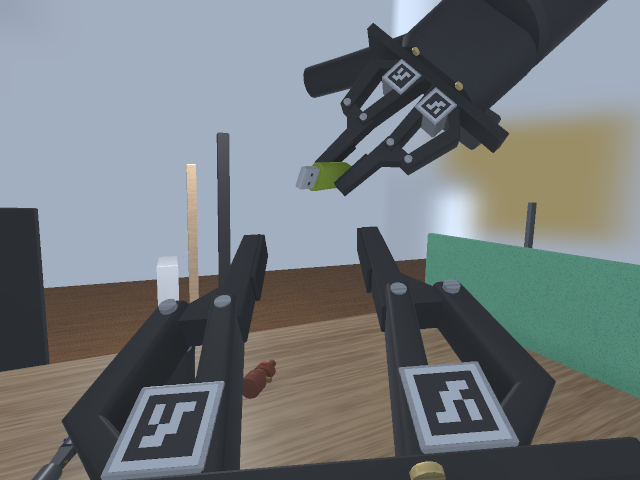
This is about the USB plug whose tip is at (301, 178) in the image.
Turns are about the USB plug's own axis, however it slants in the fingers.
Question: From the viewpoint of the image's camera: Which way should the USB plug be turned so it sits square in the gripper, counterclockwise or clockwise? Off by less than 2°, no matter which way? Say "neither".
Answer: Clockwise
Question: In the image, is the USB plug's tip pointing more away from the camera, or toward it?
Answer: Toward
